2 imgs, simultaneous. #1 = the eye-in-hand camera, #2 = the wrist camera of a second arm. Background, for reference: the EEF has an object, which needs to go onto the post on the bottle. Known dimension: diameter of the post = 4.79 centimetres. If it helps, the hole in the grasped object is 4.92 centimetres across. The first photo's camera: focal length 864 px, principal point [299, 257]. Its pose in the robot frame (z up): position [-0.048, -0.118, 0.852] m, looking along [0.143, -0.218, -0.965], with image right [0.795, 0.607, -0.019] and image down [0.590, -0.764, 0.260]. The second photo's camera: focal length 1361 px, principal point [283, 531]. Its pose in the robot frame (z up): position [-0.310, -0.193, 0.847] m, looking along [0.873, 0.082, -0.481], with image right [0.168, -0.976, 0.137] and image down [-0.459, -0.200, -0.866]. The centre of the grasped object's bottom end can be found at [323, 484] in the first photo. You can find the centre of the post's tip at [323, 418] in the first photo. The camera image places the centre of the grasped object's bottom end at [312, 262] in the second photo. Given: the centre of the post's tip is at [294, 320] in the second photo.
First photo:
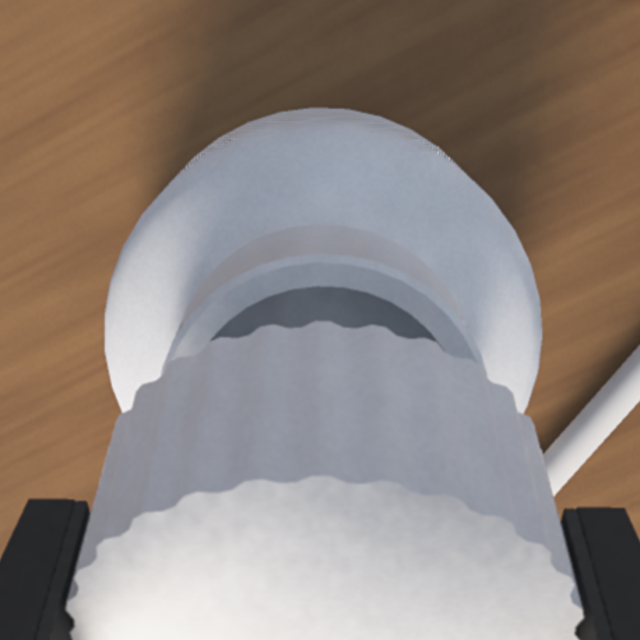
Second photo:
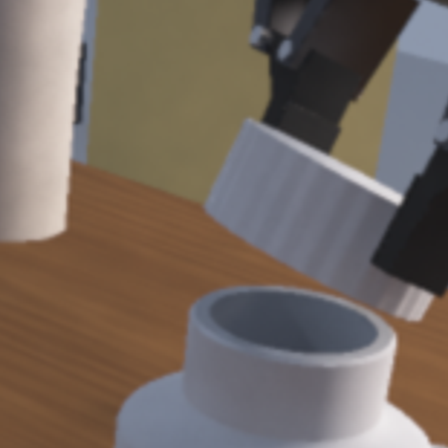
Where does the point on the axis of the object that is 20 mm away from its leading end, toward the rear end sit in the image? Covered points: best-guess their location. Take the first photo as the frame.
[322, 632]

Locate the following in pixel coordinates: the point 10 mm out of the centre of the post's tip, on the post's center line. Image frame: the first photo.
[324, 451]

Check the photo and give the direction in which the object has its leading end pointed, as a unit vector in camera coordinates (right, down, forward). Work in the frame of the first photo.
[0.03, -0.59, 0.80]

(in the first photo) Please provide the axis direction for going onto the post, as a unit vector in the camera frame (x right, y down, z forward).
[0.02, -0.26, 0.97]

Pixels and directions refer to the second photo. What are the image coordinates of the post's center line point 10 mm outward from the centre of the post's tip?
[300, 279]

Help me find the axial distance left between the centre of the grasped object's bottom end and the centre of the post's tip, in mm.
13.9 mm

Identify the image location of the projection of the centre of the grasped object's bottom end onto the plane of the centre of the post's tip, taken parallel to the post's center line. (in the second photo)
[304, 320]

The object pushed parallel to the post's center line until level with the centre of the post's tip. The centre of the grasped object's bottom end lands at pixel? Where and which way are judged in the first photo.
[322, 434]

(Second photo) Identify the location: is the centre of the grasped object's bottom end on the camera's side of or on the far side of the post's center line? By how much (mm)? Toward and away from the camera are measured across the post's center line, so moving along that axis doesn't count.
far side, 1.3 mm

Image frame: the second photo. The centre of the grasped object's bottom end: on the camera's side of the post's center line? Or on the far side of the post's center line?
far side

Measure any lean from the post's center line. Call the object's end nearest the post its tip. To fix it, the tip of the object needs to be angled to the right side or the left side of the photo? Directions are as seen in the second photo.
It needs to be angled to the right side.

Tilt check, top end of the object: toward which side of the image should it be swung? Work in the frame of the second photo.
Left

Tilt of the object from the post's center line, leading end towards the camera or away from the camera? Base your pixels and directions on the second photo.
towards

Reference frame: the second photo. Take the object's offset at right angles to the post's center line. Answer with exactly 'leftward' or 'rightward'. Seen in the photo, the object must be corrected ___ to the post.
leftward

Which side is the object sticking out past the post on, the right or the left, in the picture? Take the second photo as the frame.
right

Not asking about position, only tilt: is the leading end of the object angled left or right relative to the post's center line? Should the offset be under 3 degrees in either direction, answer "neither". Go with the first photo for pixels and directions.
neither

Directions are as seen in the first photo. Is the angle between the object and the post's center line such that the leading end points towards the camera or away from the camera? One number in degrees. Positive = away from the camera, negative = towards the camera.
-21

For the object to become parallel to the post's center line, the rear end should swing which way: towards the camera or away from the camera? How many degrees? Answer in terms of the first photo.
towards, 21 degrees
